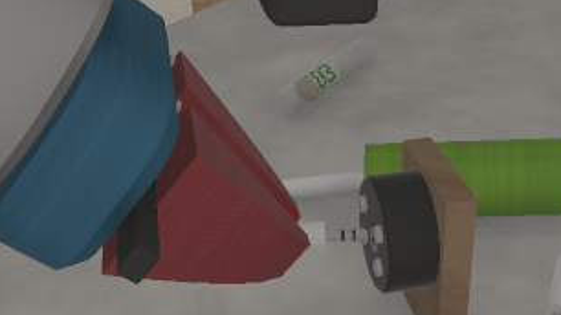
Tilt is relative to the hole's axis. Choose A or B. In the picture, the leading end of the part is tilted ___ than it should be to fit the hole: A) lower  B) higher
A
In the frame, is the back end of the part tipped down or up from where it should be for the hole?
up
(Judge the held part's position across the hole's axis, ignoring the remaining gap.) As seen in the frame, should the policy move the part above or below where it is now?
Below
